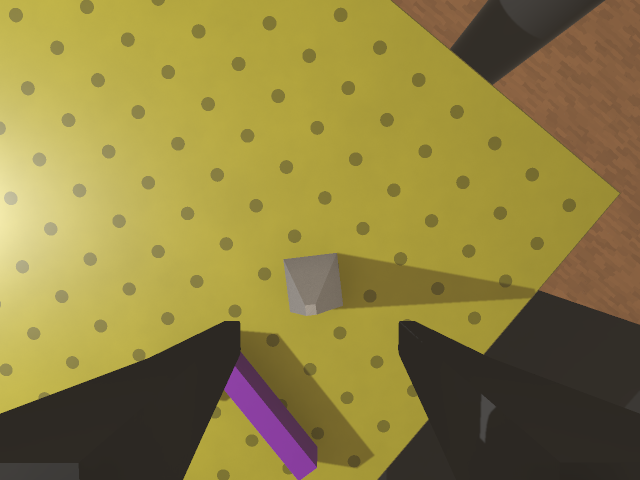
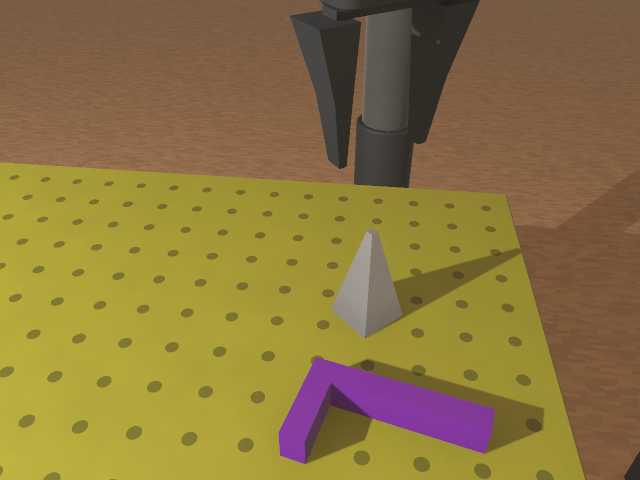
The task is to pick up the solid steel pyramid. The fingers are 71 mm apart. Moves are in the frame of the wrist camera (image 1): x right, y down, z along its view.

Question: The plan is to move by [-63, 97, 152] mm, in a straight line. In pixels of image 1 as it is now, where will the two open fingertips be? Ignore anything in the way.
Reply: [205, 401] and [287, 401]

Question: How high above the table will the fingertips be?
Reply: 22 mm

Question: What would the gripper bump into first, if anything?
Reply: Nothing

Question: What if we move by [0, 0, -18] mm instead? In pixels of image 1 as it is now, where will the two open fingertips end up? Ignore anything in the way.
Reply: [231, 348] and [407, 348]

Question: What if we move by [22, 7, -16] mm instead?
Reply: [285, 364] and [459, 364]

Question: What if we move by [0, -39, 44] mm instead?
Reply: [257, 248] and [381, 248]

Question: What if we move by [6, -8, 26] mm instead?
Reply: [262, 308] and [398, 308]
